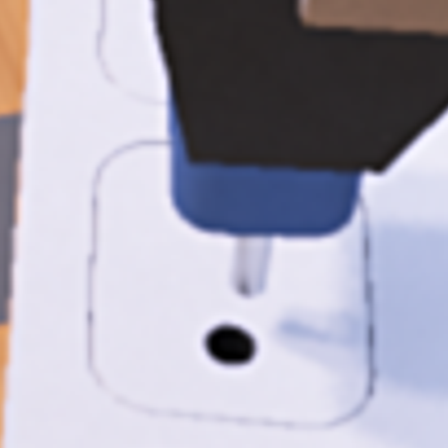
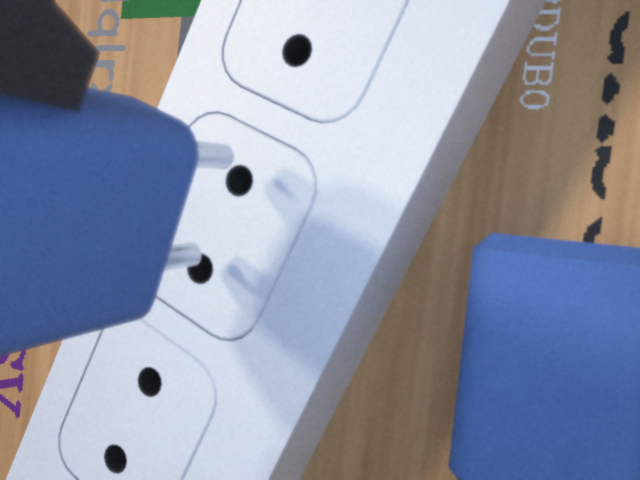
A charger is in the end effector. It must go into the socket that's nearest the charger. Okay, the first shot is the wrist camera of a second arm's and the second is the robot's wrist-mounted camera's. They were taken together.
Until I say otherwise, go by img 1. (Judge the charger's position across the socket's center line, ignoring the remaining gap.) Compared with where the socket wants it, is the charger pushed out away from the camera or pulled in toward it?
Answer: Pushed out
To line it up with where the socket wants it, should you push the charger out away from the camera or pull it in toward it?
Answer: Pull in
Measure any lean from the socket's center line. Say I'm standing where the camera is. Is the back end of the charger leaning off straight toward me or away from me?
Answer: Toward
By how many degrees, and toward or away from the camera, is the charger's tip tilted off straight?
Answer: 7 degrees, away from the camera.
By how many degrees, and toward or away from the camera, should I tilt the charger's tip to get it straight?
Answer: 7 degrees, toward the camera.
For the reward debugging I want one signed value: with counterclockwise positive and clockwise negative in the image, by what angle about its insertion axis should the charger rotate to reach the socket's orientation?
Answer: -2°
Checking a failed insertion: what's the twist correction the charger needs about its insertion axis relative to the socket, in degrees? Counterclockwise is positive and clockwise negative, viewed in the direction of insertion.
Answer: -2°
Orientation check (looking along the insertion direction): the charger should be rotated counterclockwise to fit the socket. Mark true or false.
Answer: False
